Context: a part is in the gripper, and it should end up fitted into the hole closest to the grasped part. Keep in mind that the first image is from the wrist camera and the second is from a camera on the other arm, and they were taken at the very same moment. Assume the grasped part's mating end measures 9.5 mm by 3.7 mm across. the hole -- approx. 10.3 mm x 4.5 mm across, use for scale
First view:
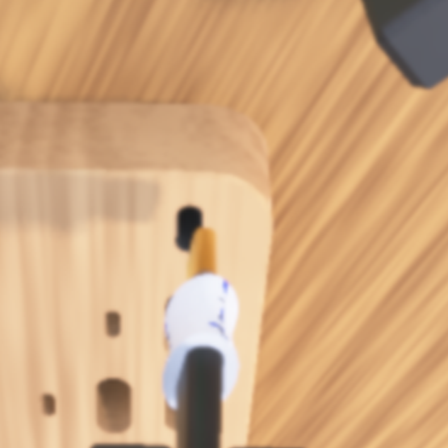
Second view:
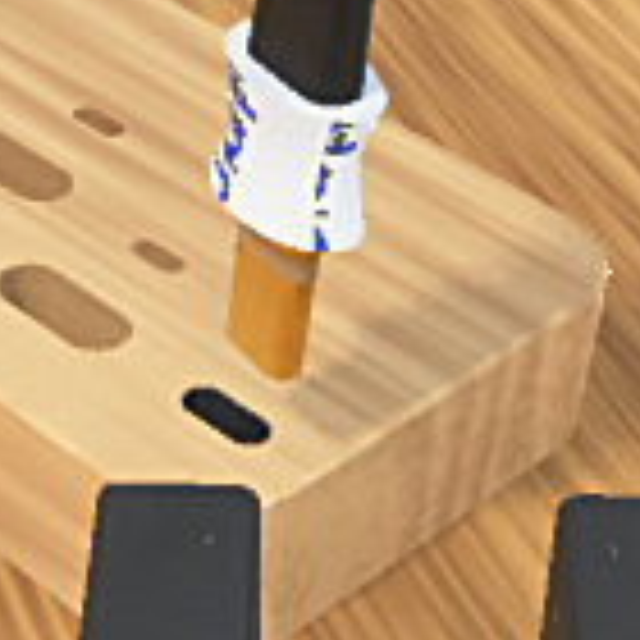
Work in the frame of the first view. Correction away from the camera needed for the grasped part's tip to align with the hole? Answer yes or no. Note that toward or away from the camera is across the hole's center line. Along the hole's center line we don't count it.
yes

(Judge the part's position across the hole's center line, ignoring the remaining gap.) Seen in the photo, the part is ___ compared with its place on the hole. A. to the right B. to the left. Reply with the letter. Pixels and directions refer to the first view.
A

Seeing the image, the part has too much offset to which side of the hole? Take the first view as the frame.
The right

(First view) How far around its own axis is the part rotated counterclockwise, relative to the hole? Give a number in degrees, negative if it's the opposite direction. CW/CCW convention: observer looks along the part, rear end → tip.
-10

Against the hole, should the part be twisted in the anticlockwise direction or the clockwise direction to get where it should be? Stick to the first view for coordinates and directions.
anticlockwise

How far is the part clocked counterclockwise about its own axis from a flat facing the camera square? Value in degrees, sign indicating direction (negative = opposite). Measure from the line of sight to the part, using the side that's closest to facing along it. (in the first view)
-12

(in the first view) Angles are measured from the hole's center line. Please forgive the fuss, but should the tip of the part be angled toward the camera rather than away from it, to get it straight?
Yes

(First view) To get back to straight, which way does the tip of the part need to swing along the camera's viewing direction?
Toward the camera

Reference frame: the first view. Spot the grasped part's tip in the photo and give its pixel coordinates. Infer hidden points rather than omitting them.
[201, 248]

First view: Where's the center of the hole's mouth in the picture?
[189, 229]

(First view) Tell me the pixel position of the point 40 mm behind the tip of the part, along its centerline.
[198, 422]

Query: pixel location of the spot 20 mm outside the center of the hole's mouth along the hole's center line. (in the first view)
[188, 306]

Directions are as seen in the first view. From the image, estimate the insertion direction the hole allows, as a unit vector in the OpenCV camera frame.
[0.07, -0.75, 0.66]

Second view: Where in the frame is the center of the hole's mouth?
[226, 415]

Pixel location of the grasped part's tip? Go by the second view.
[262, 352]

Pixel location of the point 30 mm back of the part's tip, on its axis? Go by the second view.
[304, 71]

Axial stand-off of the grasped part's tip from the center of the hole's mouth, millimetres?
12 mm

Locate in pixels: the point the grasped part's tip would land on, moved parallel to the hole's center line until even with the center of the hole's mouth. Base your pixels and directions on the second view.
[253, 450]

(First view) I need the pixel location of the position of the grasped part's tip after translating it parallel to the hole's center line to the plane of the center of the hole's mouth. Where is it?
[201, 204]

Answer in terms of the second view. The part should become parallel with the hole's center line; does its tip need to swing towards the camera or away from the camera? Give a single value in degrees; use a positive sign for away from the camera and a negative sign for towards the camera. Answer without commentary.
-1
